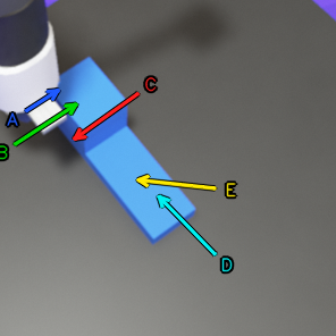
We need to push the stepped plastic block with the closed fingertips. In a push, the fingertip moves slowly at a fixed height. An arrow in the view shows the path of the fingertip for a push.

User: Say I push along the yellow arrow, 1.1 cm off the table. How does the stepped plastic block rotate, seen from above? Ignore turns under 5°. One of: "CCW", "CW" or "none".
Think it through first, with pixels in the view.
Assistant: The push goes from [214, 188] to [138, 179].
In the view, it goes mostly left.
The center of mass is at [104, 134]. Projected to the push's height, it's at [104, 140].
The push's line passes below the center of mass.
Pushing left, below the center of mass, turns it clockwise.
Answer: CW
